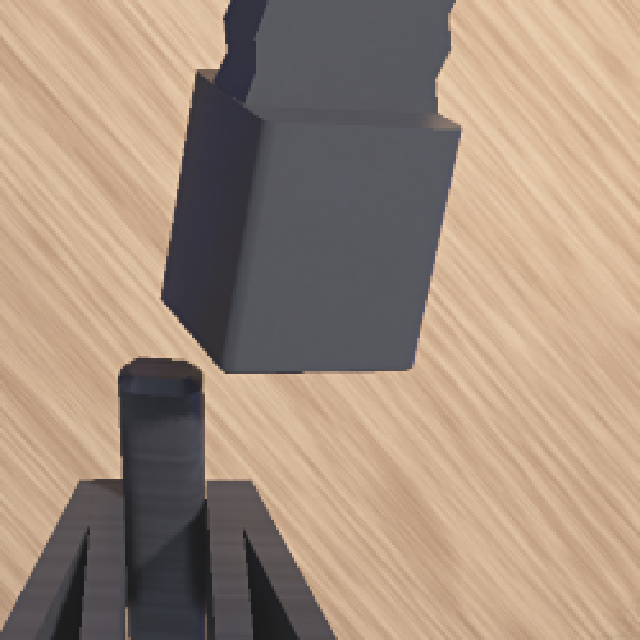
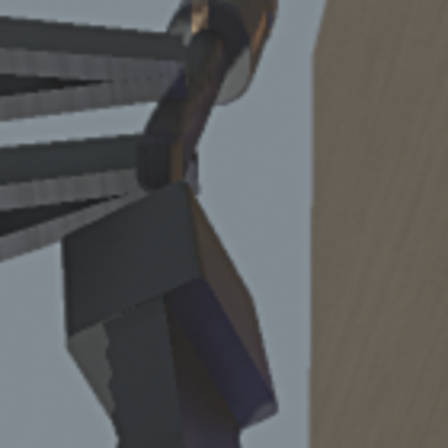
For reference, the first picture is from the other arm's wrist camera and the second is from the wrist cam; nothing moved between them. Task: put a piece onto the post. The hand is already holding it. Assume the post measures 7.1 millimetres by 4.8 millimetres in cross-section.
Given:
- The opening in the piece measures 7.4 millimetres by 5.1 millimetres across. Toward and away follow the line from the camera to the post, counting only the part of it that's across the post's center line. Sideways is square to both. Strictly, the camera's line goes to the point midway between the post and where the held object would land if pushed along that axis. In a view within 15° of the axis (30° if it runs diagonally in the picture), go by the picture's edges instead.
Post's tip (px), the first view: [160, 368]
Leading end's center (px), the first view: [282, 334]
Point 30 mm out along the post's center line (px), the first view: [151, 35]
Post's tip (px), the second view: [158, 166]
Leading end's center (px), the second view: [157, 271]
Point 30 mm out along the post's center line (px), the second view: [109, 270]
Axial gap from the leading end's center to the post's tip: 4 mm
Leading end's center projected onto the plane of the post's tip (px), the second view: [162, 258]
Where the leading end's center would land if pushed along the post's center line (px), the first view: [282, 372]

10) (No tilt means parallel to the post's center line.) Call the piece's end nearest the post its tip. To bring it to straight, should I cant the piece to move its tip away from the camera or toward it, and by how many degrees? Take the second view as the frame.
Tip away from the camera, 3°

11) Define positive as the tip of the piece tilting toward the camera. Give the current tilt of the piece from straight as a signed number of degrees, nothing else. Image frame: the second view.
3

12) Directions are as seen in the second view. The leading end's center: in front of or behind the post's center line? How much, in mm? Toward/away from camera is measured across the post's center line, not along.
Behind, 9 mm

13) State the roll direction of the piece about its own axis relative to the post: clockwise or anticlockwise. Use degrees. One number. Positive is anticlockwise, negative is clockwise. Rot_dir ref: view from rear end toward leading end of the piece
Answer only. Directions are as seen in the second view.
26

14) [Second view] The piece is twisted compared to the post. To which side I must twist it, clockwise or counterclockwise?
Clockwise

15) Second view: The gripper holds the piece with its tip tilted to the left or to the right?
The tip is tilted to the left.

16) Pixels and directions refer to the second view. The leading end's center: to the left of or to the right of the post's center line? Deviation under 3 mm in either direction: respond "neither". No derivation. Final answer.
Right

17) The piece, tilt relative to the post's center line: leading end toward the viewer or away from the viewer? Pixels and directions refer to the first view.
Toward

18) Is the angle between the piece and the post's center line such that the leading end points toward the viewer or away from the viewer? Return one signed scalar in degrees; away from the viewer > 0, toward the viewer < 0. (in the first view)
-11
